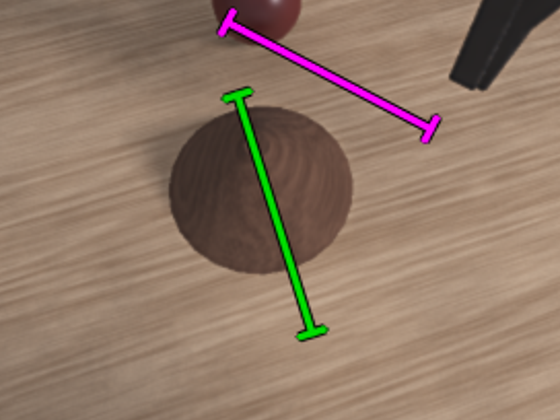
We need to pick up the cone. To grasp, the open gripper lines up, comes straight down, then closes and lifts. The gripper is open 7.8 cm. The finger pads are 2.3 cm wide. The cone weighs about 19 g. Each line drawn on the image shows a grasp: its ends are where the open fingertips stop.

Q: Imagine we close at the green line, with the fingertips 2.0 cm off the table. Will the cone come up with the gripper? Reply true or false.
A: false
